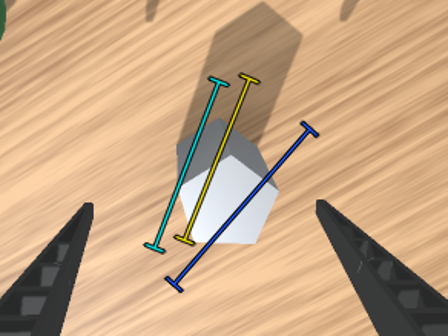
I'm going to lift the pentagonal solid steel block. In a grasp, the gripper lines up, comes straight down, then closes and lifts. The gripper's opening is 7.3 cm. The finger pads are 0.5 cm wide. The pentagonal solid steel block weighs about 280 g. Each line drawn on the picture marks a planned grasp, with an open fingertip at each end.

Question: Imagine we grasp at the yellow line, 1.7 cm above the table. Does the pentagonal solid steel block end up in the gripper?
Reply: Yes
